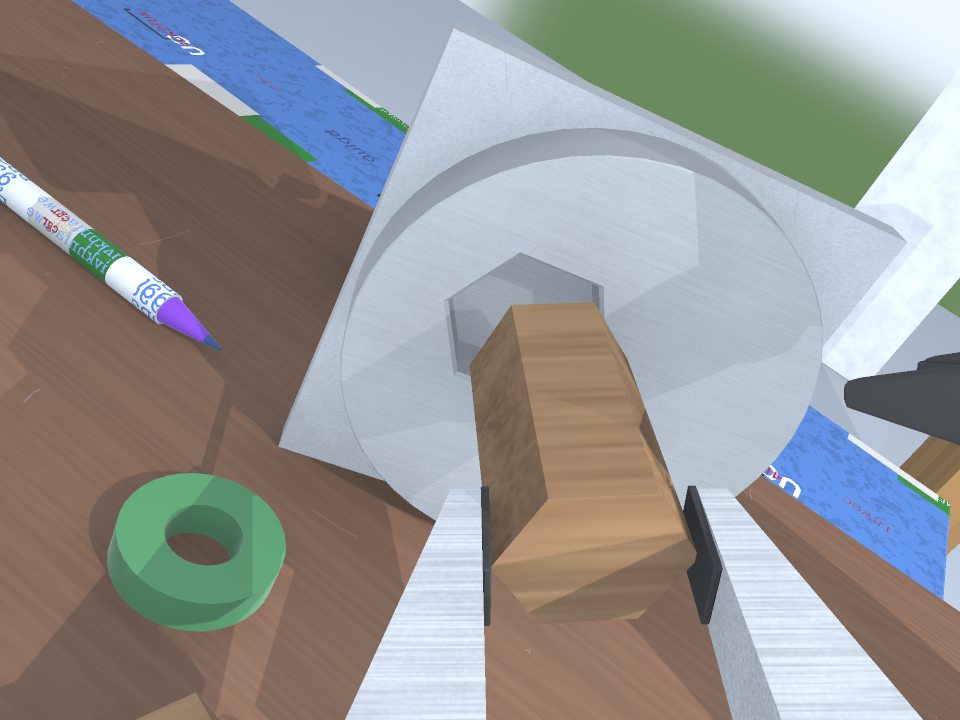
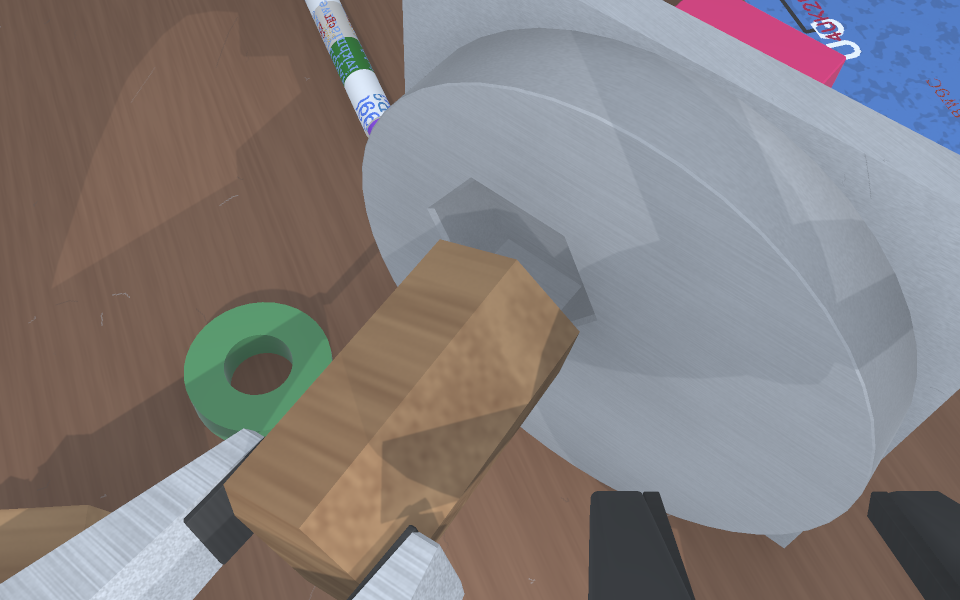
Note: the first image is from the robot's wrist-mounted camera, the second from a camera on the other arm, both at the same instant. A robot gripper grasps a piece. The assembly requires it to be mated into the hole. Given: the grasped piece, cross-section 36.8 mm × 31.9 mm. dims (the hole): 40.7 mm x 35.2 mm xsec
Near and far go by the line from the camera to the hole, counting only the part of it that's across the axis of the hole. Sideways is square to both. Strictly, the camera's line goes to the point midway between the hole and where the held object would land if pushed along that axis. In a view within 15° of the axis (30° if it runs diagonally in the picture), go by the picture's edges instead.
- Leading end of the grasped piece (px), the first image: (549, 362)
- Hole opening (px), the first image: (526, 332)
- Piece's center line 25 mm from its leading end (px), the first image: (565, 432)
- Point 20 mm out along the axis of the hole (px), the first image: (531, 381)
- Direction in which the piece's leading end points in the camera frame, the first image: [-0.07, -0.58, 0.81]
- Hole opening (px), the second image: (509, 262)
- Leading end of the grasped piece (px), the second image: (501, 307)
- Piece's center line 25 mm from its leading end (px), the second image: (426, 402)
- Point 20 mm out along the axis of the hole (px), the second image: (447, 328)
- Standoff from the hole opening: 9.6 mm
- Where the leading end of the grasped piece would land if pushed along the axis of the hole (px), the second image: (530, 275)
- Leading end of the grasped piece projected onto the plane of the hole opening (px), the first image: (545, 339)

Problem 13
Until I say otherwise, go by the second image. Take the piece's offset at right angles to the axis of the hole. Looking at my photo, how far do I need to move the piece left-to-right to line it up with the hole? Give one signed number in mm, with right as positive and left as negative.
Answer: -4.9 mm

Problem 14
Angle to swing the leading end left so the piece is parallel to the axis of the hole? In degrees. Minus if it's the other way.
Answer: -3

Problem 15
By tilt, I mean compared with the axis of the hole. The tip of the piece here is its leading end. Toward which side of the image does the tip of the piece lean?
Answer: Left

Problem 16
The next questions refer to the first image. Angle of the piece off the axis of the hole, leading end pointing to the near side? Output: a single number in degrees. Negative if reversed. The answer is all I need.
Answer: 2

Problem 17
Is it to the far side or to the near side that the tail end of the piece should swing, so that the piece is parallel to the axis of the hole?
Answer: Near side
